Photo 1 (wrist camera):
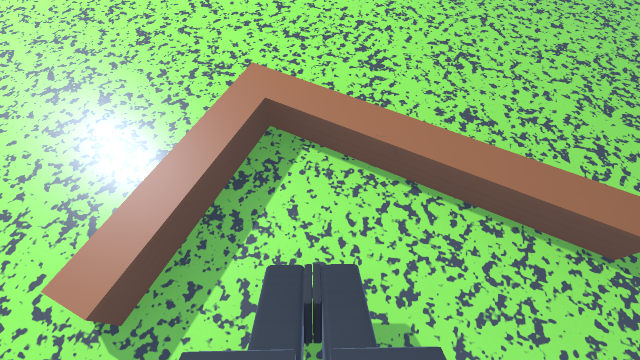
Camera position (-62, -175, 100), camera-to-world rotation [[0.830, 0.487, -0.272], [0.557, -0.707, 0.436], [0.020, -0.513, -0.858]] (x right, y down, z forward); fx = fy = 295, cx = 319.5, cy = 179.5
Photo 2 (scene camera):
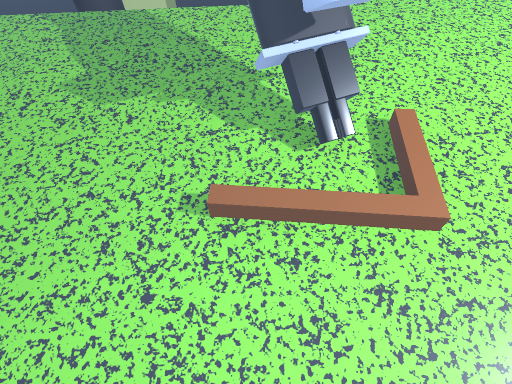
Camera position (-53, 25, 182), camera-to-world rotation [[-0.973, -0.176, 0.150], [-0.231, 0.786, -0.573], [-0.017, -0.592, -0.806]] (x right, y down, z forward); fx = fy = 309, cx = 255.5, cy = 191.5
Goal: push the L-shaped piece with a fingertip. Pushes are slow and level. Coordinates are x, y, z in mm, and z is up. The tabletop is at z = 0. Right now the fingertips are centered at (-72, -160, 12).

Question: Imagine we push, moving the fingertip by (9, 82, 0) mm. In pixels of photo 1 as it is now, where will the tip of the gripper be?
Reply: (448, 120)

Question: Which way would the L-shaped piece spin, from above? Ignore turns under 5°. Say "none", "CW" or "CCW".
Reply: CCW
